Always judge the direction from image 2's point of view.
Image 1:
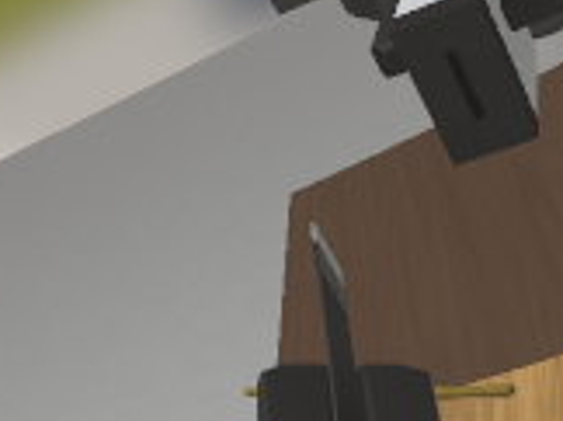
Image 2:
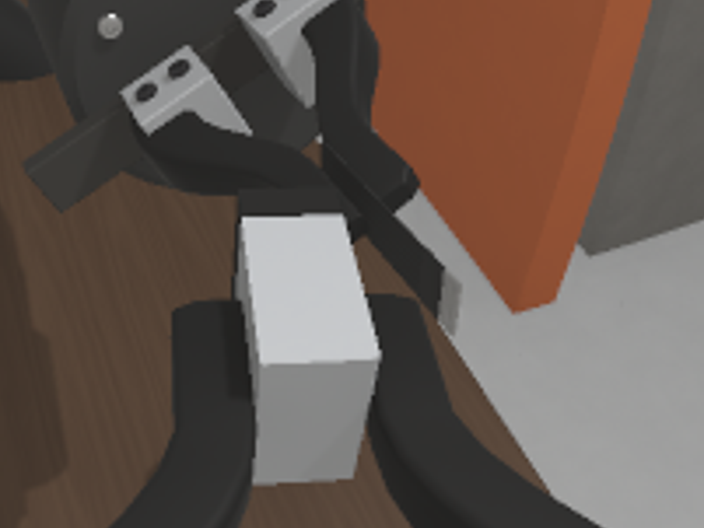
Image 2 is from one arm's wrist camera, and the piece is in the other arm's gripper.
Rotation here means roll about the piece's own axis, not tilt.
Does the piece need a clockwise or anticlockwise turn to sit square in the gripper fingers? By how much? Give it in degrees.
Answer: 30 degrees anticlockwise

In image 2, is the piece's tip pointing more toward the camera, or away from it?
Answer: toward
